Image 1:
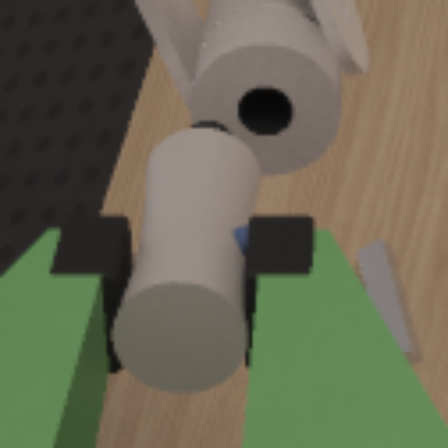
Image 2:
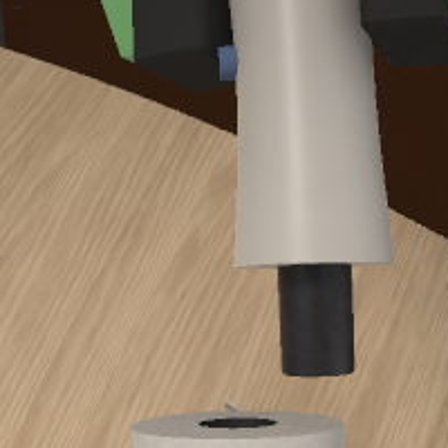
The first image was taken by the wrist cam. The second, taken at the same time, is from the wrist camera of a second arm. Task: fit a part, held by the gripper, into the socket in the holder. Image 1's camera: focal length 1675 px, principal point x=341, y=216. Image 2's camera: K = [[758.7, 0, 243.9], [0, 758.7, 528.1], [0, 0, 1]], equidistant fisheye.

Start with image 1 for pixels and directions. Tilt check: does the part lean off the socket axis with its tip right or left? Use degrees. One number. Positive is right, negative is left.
-0.5
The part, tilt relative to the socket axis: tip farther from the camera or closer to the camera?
Farther
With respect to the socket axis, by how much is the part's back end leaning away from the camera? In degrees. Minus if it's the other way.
-2.8
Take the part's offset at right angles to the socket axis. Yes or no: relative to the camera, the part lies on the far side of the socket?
Yes
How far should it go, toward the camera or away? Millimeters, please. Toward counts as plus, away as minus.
+3.4 mm
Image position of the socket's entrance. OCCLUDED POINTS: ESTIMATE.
x=265, y=111
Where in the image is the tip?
x=209, y=142
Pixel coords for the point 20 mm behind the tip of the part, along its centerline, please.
x=198, y=213
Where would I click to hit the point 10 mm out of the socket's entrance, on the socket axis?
x=261, y=147
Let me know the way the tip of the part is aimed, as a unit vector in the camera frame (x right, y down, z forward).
[0.00, -0.50, 0.87]
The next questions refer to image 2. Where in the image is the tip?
x=318, y=373
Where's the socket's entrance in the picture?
x=237, y=422
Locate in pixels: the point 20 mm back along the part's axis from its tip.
x=310, y=171
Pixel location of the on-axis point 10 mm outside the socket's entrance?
x=236, y=323
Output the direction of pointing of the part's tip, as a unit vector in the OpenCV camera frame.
[0.05, 0.95, 0.30]
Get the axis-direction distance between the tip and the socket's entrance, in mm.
5.0
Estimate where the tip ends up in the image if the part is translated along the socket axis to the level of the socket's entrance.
x=318, y=423
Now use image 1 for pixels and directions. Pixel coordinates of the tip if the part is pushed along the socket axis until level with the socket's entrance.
x=211, y=124
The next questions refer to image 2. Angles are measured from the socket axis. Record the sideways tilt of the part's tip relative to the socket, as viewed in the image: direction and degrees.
Right, 1.7°
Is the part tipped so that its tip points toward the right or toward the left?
Its tip points toward the right.
